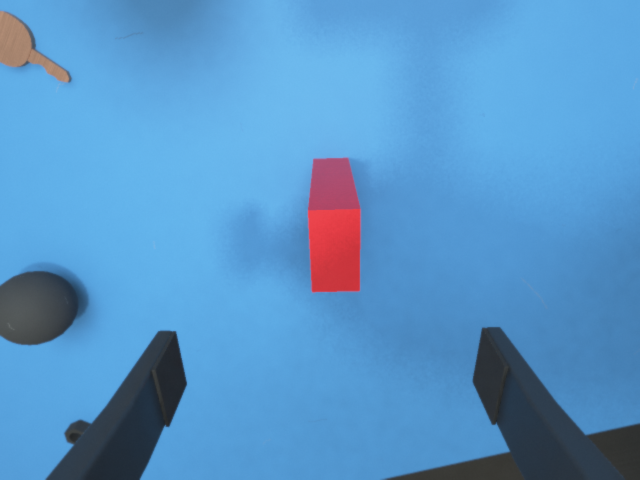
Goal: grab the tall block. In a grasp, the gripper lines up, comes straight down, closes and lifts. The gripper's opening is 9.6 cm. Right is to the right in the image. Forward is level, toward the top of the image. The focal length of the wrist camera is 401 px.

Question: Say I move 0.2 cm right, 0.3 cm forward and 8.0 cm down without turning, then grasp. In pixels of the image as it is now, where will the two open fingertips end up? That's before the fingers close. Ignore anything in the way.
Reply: (235, 245) and (425, 243)

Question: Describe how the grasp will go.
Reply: It's held firmly, and lifts cleanly.

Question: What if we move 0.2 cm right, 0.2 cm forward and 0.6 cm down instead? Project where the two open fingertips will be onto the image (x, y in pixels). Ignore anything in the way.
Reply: (193, 341) and (478, 338)

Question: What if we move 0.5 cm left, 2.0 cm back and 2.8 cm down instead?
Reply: (198, 349) and (432, 347)
